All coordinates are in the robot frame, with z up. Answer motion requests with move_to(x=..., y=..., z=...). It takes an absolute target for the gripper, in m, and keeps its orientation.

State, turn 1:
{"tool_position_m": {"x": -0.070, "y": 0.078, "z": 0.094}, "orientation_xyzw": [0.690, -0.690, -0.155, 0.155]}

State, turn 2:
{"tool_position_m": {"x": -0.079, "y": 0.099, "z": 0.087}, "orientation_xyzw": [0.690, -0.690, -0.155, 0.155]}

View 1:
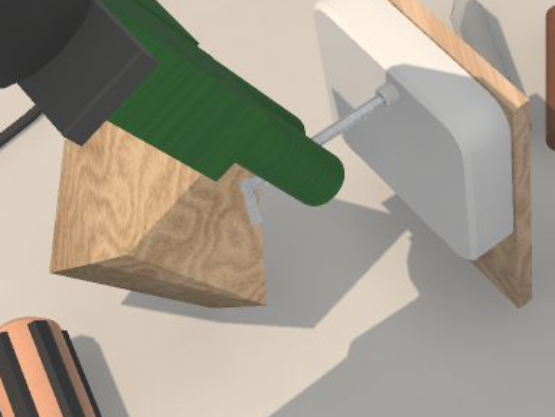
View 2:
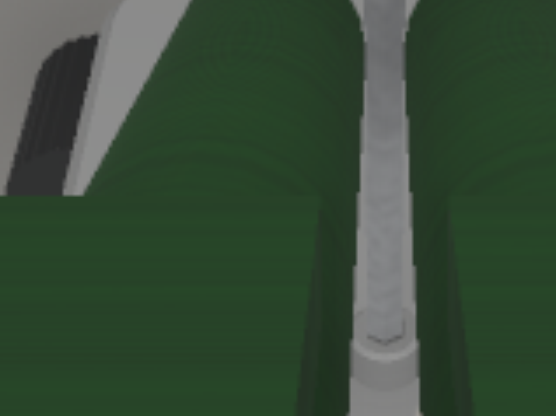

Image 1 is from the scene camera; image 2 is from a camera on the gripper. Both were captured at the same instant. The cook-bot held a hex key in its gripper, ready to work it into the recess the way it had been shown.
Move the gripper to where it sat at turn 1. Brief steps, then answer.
Now at {"x": -0.079, "y": 0.099, "z": 0.087}
Move by {"x": 0.009, "y": -0.021, "z": 0.007}
x: -0.079 + 0.009 = -0.070
y: 0.099 - 0.021 = 0.078
z: 0.087 + 0.007 = 0.094
Final answer: move_to(x=-0.070, y=0.078, z=0.094)
